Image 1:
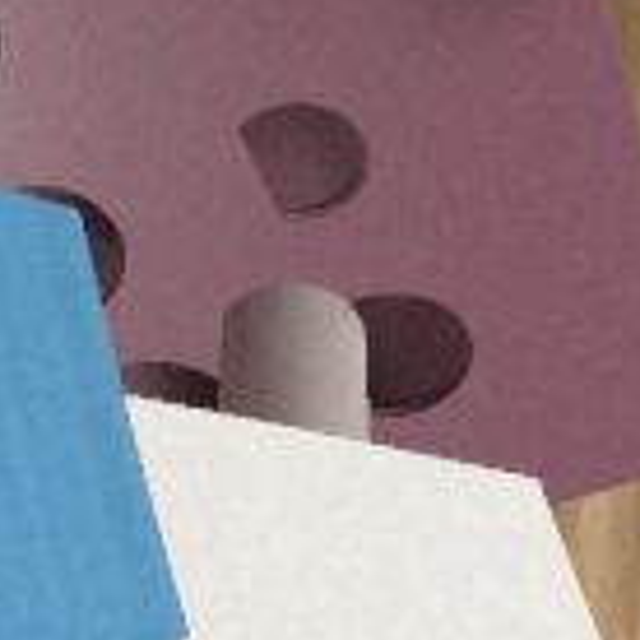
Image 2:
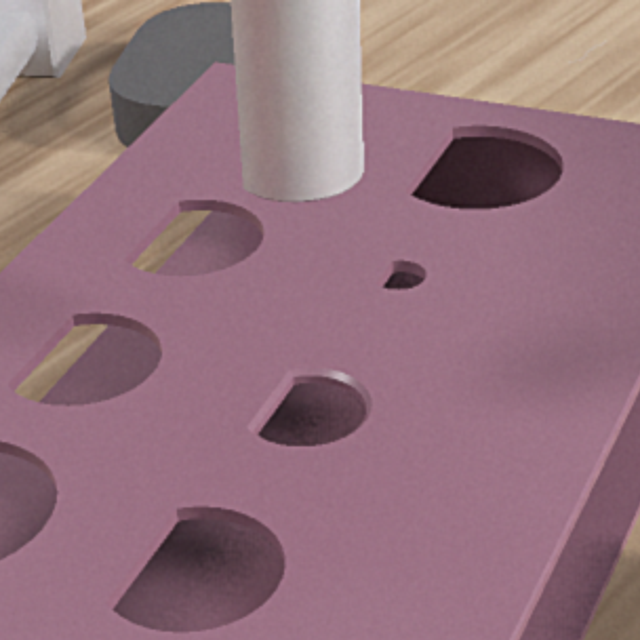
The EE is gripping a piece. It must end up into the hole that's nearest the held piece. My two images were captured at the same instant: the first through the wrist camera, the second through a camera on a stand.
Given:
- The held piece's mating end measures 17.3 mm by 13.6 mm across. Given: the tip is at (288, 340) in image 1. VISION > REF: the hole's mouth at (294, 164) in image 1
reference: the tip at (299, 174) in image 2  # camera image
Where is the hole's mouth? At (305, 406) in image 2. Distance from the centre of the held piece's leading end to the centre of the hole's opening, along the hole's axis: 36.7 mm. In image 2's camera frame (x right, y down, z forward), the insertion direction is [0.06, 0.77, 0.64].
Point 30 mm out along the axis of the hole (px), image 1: (296, 317)
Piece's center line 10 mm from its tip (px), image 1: (287, 400)
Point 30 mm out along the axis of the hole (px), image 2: (293, 228)
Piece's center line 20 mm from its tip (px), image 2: (292, 31)
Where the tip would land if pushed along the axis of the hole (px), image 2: (312, 395)
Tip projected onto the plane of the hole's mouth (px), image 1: (287, 149)
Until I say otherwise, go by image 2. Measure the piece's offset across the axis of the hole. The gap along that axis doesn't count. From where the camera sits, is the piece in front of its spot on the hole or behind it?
behind
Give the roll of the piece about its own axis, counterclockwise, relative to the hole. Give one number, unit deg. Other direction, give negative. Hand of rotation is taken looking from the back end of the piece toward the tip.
0
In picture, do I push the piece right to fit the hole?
No
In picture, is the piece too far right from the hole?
Yes
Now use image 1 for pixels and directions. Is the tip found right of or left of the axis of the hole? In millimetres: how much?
Left, 1 mm
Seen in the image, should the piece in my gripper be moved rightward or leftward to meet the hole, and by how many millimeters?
Rightward, 1 mm
